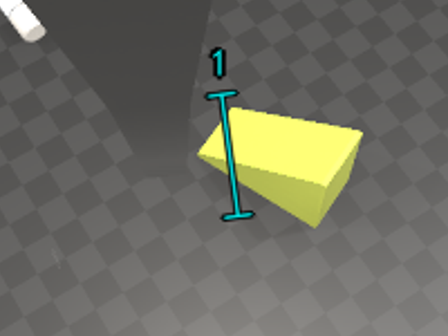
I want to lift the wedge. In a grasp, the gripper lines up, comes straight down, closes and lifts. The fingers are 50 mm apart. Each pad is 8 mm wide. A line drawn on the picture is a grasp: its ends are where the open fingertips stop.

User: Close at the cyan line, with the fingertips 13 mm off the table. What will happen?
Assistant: It slips out of the fingers as they lift.
